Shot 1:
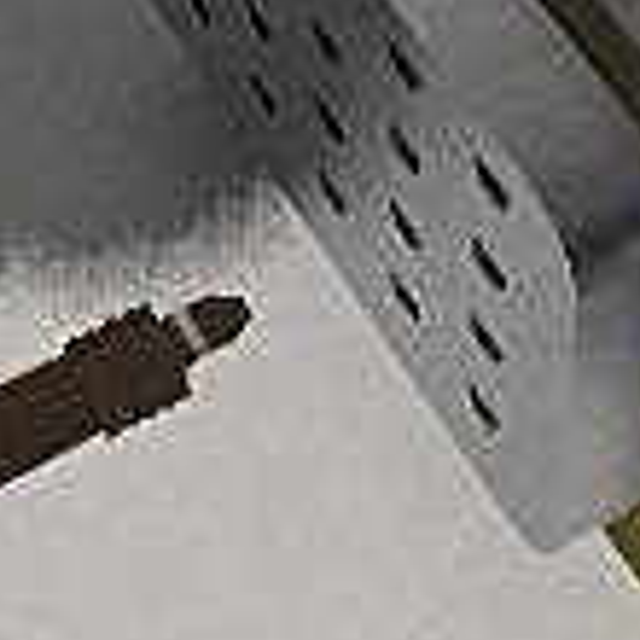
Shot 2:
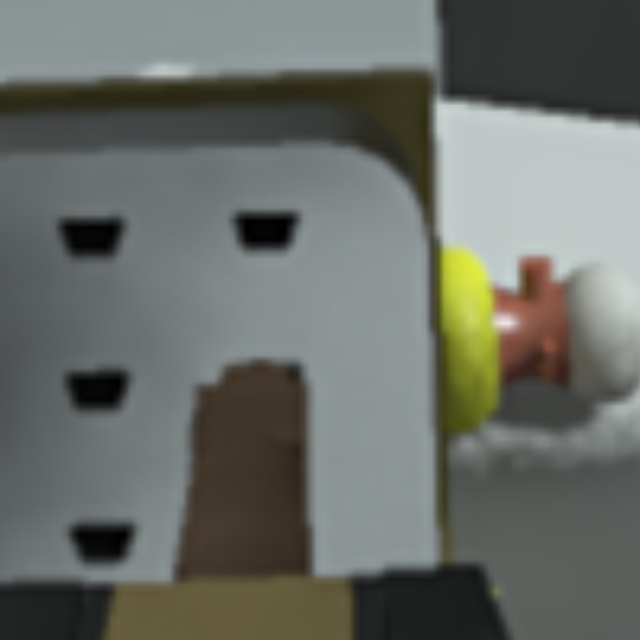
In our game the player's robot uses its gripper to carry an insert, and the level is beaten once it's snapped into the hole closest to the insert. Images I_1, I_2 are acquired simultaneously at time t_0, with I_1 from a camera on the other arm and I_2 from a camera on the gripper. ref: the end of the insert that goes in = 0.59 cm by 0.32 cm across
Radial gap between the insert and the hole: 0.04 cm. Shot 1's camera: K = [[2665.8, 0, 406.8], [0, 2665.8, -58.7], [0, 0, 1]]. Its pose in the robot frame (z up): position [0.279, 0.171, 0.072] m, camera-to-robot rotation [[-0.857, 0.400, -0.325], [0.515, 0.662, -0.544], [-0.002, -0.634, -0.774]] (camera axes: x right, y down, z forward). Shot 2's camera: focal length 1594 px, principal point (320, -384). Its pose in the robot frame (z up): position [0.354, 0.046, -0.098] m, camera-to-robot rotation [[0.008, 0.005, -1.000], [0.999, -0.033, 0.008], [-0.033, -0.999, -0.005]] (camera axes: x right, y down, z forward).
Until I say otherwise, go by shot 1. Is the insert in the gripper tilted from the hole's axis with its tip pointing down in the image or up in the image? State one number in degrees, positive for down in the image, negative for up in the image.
0

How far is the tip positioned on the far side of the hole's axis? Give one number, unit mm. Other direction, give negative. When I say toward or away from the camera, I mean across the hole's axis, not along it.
0.0
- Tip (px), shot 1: (248, 309)
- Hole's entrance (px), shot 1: (491, 185)
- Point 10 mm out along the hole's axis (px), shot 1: (410, 227)
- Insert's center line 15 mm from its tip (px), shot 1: (117, 375)
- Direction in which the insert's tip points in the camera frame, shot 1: [0.86, -0.40, 0.33]
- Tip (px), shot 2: (257, 367)
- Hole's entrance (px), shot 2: (266, 232)
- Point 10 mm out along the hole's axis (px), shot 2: (263, 272)
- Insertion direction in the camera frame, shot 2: [-0.01, 0.00, 1.00]
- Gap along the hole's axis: 29.3 mm
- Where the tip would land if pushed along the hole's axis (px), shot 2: (266, 232)
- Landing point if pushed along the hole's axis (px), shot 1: (491, 185)
